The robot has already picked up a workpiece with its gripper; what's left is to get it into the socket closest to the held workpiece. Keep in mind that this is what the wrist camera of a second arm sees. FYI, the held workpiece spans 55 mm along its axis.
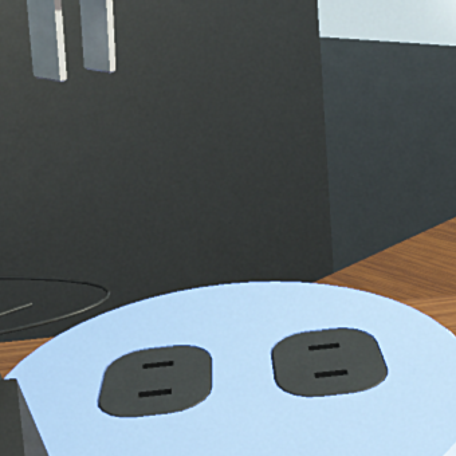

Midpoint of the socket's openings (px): [156, 378]
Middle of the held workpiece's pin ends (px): [75, 75]
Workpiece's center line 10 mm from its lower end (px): [71, 16]
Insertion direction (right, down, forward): [0.08, 0.89, 0.45]
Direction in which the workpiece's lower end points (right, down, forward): [-0.04, 0.90, 0.44]
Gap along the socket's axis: 67 mm
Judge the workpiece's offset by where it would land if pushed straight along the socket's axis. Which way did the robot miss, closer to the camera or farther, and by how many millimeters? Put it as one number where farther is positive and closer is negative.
-6 mm
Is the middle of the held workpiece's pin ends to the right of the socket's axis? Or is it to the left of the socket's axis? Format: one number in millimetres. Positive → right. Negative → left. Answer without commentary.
-5
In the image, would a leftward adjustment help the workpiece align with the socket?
No
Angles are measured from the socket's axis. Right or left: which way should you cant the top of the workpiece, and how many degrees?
Left, 6.7 degrees
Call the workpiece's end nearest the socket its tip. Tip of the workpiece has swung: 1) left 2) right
1
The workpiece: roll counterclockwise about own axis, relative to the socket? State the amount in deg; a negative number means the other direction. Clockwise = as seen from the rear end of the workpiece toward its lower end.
-35.2
